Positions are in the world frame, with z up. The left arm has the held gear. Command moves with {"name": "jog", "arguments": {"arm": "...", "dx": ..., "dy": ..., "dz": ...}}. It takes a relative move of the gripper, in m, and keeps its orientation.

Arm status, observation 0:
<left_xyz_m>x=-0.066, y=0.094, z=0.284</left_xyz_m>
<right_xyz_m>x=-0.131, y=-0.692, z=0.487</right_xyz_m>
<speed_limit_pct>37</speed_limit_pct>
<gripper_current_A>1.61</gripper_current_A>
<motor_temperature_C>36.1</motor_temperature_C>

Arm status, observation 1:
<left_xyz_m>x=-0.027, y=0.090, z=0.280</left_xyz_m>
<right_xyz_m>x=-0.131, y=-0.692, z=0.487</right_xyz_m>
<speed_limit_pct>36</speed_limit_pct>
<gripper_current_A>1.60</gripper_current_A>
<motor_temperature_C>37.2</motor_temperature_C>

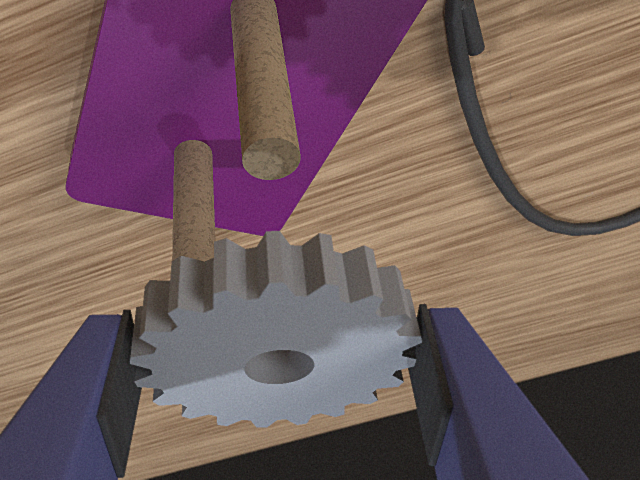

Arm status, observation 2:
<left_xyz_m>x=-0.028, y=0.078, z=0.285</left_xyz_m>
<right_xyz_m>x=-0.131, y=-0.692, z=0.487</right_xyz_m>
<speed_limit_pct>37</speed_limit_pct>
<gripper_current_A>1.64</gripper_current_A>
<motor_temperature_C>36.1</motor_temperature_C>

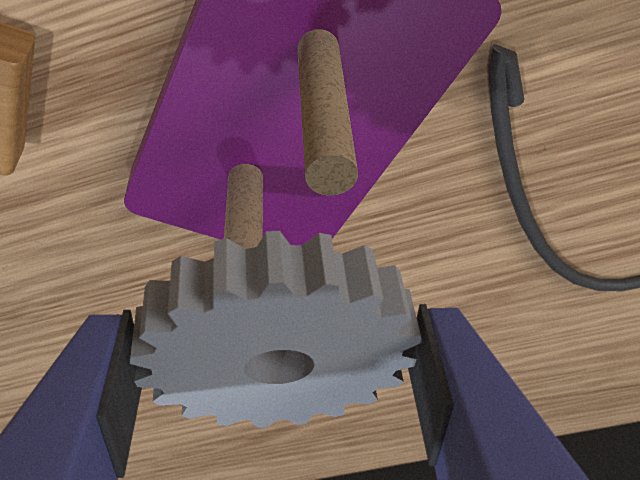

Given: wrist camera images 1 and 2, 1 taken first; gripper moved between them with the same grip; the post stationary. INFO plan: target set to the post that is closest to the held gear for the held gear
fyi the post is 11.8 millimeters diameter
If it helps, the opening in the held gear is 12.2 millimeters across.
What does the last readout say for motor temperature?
36.1 C
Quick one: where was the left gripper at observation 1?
x=-0.027, y=0.090, z=0.280
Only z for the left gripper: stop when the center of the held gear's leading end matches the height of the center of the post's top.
{"name": "jog", "arguments": {"arm": "left", "dx": 0.000, "dy": 0.000, "dz": -0.036}}
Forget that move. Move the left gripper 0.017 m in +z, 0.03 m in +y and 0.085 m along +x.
{"name": "jog", "arguments": {"arm": "left", "dx": 0.085, "dy": 0.030, "dz": 0.017}}
